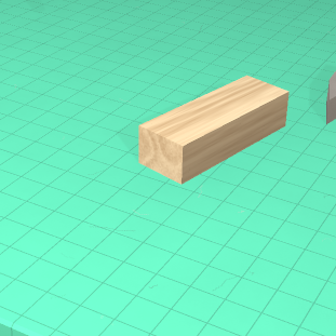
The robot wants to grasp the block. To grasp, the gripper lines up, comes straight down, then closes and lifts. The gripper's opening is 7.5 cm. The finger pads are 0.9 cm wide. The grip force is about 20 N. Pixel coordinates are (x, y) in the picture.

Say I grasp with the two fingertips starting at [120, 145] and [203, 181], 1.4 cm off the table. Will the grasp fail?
Yes
